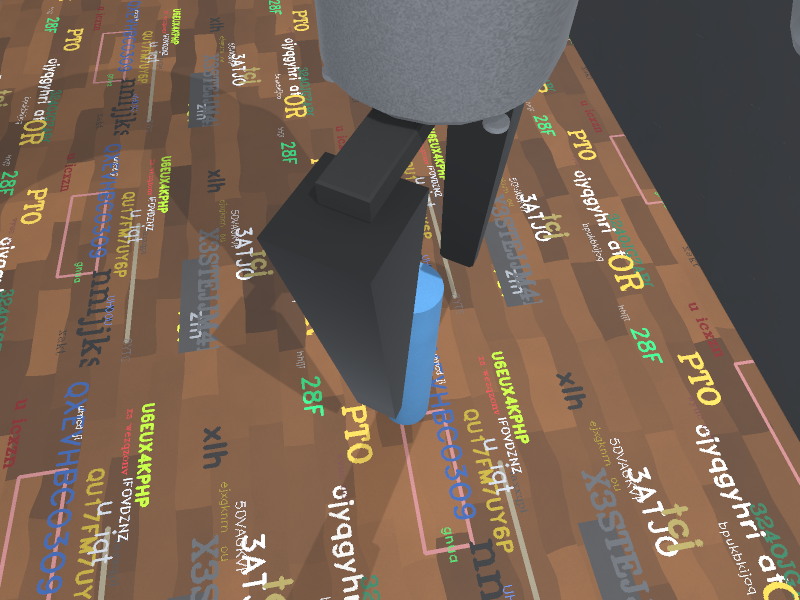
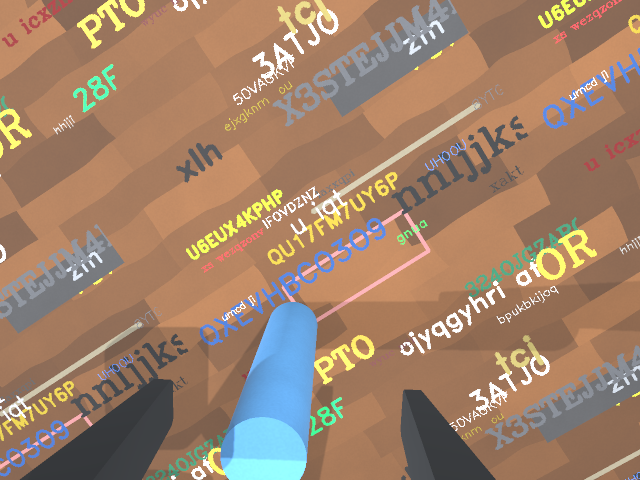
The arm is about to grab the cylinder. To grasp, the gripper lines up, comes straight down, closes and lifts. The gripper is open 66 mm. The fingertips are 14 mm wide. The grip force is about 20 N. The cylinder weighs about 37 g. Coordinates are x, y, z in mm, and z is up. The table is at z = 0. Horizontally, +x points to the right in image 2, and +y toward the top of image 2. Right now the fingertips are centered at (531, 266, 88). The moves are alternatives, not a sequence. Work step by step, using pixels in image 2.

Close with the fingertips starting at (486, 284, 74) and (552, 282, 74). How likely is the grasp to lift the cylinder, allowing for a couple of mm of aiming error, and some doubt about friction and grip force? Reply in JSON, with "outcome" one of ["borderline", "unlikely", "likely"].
Open fingertips: (144, 328) and (356, 334)
Their height above the table: 74 mm
Way in: clear.
Between the pads: nothing. They close 5 mm to the side of it.
Answer: {"outcome": "unlikely"}

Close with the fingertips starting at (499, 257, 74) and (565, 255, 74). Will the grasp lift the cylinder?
Open fingertips: (191, 407) and (397, 416)
Their height above the table: 74 mm
Way in: clear.
The fingers overlap it by 30 mm from their tips.
Width at the pads: 24 mm
Once gripped, the pads press on it head-on.
Weight: about 37 g
Center of mass: (282, 373), 4 mm horizontally from the middle of where it's gripped
The pads can hold that.
Answer: Yes.

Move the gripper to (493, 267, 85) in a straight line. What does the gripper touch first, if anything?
Path of the gripper's tip: (287, 405) to (156, 393)
Height above the table: 88 mm to 85 mm
After 27 mm, a finger hits the cylinder at (305, 459).
Answer: The cylinder

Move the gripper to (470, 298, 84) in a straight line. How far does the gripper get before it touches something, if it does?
Path of the gripper's tip: (287, 405) to (74, 292)
Height above the table: 88 mm to 84 mm
Nothing is in the way.
Answer: All the way

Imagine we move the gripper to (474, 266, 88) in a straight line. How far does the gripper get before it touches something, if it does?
Path of the gripper's tip: (287, 405) to (89, 400)
Height above the table: 88 mm to 88 mm
After 27 mm, a finger hits the cylinder at (306, 459).
Answer: About 27 mm

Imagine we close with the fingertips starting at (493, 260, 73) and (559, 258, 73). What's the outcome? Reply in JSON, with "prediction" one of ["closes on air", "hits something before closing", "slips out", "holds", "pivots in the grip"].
Open fingertips: (173, 396) and (378, 405)
Their height above the table: 73 mm
Way in: clear.
The fingers overlap it by 31 mm from their tips.
Width at the pads: 22 mm
Once gripped, the pads press on it head-on.
Weight: about 37 g
Center of mass: (282, 373), 0 mm horizontally from the middle of where it's gripped
The pads can hold that.
Answer: {"prediction": "holds"}
